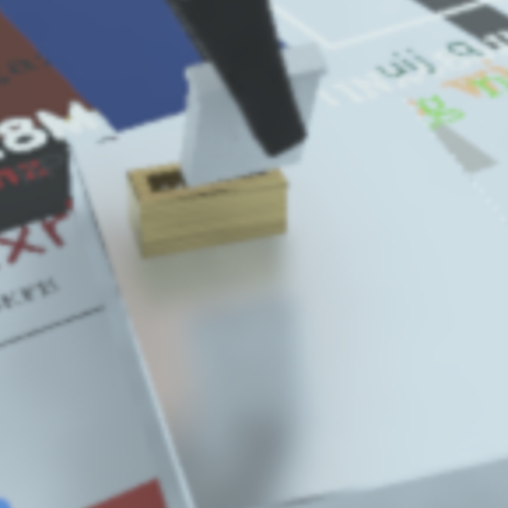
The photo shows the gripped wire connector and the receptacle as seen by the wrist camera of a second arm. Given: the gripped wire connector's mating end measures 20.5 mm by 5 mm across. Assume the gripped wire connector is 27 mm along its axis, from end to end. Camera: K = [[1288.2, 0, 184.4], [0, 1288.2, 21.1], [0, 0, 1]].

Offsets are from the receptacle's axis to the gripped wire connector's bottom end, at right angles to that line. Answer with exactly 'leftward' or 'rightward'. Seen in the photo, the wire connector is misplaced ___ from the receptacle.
rightward
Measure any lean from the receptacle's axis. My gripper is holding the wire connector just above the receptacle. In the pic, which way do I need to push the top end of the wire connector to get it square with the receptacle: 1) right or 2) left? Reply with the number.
2
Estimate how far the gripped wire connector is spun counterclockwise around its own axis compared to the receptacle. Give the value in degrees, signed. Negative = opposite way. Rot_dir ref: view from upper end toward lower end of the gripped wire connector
4
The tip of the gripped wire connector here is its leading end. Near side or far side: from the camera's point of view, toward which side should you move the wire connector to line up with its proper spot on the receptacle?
Far side
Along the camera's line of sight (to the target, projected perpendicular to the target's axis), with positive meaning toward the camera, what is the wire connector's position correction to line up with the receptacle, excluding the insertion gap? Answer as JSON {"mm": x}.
{"mm": -3.1}
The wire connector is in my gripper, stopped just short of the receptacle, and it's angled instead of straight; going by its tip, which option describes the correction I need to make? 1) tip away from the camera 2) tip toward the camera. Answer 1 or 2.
2
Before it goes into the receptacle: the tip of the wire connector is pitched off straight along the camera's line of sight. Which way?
Away from the lens
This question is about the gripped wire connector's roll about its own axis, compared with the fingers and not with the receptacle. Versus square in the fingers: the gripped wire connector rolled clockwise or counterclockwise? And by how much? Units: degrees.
0 deg
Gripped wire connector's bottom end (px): (239,164)
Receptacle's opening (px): (206,174)
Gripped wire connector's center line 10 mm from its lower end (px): (246,130)
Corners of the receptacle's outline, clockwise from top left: (144,175), (258,156), (268,173), (151,193)
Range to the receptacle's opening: 23.0 cm
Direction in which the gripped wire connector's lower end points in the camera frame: [-0.08, 0.67, 0.74]
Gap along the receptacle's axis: 0.40 cm
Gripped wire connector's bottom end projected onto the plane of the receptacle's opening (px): (239,184)
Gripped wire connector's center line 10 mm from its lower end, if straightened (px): (239,115)
